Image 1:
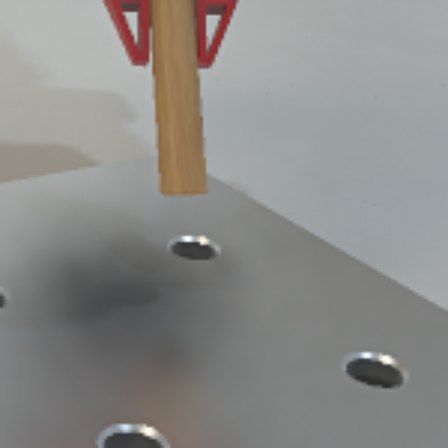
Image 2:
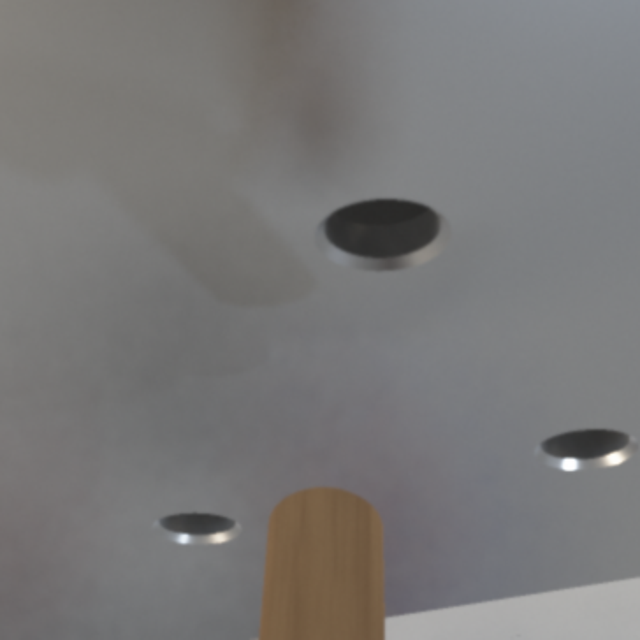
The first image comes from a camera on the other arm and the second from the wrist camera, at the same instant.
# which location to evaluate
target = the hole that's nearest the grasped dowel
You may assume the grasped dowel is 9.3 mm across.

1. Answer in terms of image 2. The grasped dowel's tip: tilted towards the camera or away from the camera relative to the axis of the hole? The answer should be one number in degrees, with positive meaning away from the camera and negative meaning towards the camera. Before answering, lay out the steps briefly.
If it were straight, the grasped dowel would be seen about 71° from end-on
It's seen about 50° from end-on
Its rear end leans 71 - 50 = 21° towards the camera, so its tip points away from the camera
Answer: 21

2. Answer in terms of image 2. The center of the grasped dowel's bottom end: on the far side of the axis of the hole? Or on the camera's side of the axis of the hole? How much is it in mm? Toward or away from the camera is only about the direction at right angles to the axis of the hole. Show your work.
Image 2: tip at [325, 523], hole at [382, 236]
Image 1: tip at [184, 194], hole at [193, 247]
Let g be the gap along the axis, d the offset away from image 2's camera, and s the offset to the right in image 2
s ≈ -5.6 mm
In image 2 it looks 22.7 mm out along the axis: 0.85 g + 0.52 d + 0.02 s = 22.7
In image 1 it looks 9.6 mm out along the axis: 0.91 g - 0.4 d + 0.09 s = 9.6
Solving: g = 17.7 mm, d = 15.0 mm
Answer: 15.0 mm to the far side

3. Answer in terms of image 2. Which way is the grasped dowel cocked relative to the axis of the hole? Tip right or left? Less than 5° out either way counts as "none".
none
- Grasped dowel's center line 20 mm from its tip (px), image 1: [177, 89]
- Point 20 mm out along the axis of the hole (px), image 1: [197, 154]
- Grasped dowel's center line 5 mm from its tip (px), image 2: [324, 577]
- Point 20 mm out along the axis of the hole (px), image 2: [398, 482]
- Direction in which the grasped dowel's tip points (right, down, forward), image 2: [0.05, -0.44, 0.89]
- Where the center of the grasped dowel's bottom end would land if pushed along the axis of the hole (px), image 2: [321, 324]
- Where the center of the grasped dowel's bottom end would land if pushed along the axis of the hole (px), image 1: [180, 281]

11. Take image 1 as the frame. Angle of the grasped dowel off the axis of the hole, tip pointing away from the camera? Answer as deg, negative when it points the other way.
-21
